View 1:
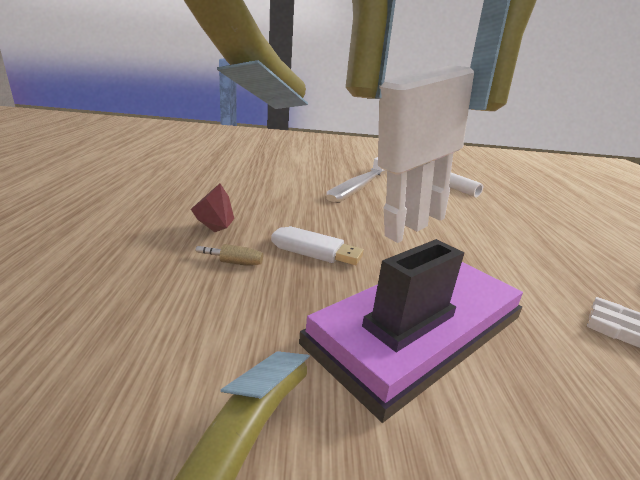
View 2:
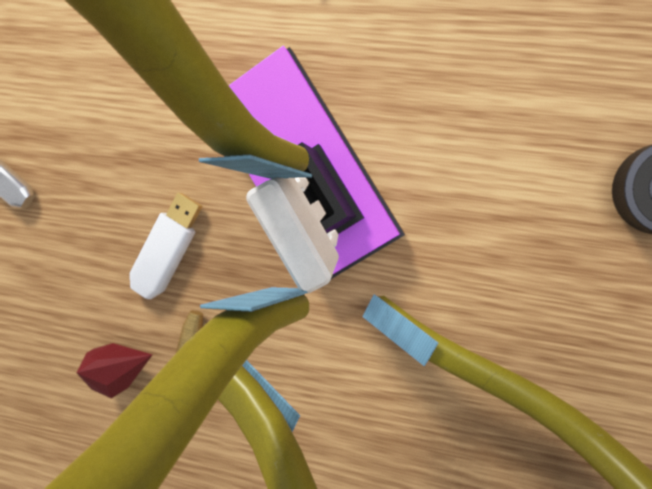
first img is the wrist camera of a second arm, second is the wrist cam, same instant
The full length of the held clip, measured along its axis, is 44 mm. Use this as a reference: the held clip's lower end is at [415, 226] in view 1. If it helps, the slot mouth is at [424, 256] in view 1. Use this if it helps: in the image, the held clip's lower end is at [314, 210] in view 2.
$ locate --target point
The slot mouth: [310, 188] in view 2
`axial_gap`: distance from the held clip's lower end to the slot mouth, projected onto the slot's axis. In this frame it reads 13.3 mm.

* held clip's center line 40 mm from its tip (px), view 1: [427, 92]
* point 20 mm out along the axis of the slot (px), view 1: [438, 201]
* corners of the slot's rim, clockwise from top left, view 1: [394, 261], [438, 244], [452, 251], [409, 270]
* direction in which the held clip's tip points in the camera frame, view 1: [0.06, 0.84, 0.54]
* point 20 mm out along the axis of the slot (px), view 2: [294, 184]
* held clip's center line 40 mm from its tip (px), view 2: [291, 235]
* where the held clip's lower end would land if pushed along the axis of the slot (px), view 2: [323, 211]
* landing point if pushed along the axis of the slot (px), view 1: [407, 263]
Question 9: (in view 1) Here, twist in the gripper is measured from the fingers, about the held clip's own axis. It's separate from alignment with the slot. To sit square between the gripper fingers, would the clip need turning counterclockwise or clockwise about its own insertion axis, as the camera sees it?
Clockwise
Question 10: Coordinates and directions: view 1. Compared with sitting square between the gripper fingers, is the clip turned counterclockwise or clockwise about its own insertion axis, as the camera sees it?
Counterclockwise
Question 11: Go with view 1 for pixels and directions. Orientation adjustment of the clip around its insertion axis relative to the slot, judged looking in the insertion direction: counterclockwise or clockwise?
counterclockwise
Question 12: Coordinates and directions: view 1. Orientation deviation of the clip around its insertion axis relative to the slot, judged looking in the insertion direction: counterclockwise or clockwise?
clockwise
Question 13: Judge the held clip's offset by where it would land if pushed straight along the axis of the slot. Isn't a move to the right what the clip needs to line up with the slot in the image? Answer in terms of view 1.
Yes
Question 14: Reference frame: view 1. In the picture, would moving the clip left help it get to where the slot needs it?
No
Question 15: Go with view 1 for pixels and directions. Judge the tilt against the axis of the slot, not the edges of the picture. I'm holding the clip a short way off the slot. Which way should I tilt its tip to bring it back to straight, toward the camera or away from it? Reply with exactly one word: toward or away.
toward
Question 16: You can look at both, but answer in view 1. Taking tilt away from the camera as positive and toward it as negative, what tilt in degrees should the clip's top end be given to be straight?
+8°
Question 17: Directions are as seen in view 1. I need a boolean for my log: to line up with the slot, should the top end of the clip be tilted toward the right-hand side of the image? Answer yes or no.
yes
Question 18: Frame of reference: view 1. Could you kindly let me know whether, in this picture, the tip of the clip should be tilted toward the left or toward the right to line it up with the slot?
The tip should be tilted toward the left.
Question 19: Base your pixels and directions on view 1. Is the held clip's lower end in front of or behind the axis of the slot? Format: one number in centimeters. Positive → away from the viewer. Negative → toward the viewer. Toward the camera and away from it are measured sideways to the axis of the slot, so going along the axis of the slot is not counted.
-0.79
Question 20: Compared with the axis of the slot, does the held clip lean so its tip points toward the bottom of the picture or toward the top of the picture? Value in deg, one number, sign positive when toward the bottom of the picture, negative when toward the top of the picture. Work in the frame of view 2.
-9
